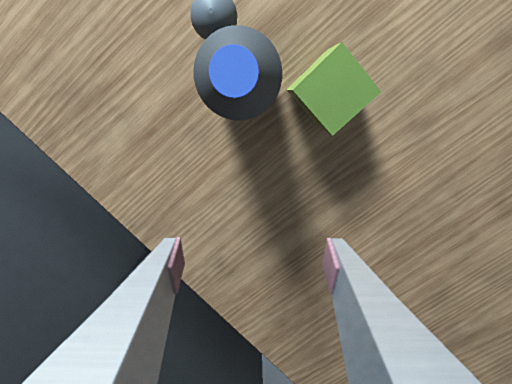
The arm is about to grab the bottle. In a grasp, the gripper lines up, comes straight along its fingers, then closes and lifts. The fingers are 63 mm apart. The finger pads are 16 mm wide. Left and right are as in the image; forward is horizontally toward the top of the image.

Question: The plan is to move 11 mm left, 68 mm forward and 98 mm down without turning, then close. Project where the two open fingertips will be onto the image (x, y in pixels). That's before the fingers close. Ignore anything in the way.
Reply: (191, 89) and (284, 89)

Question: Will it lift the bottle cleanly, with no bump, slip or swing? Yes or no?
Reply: Yes
